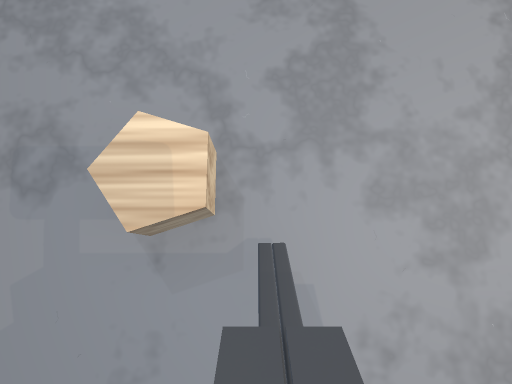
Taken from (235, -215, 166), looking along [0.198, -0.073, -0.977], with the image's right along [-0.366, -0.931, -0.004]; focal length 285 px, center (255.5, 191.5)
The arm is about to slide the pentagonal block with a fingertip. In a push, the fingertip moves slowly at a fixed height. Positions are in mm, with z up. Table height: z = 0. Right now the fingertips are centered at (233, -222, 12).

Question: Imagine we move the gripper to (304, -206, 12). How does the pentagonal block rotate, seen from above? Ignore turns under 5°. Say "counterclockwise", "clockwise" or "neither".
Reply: counterclockwise

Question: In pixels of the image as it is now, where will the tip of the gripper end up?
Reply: (199, 145)

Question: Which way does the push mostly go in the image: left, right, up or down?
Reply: up

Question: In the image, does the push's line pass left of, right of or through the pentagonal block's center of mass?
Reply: Right of it

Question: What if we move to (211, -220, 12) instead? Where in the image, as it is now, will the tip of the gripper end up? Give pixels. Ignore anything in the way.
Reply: (284, 295)

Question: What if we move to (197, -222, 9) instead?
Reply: (297, 318)
